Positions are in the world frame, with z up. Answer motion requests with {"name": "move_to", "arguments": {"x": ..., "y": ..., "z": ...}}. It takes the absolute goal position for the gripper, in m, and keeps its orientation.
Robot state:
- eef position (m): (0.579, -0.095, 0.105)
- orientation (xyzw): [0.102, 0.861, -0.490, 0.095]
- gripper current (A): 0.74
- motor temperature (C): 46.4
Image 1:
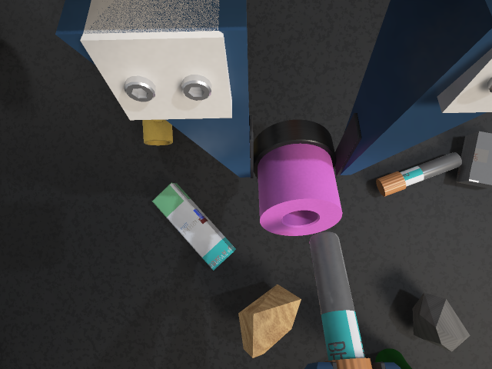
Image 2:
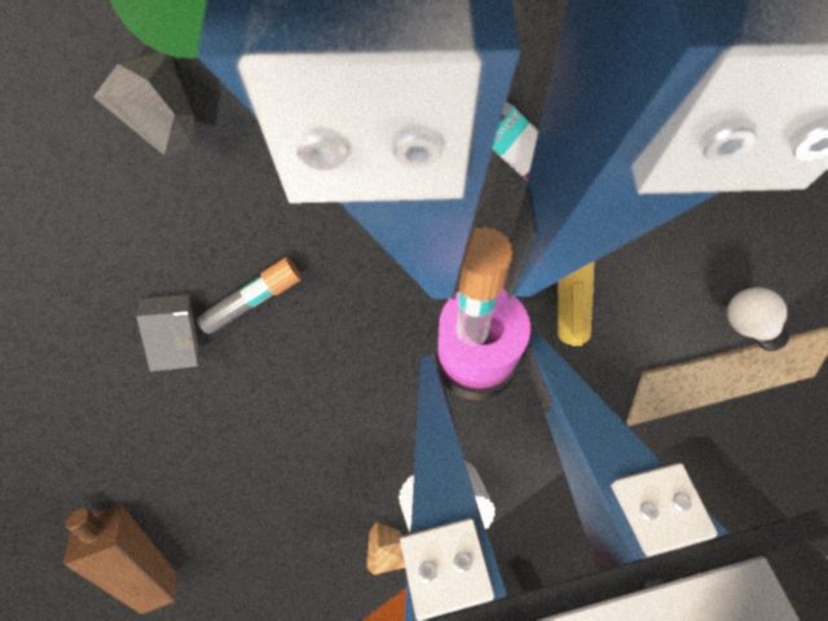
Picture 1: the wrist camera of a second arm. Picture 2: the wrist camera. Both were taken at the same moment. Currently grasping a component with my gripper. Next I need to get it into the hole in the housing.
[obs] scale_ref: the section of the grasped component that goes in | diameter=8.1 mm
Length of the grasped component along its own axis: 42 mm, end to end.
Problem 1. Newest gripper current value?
0.74 A
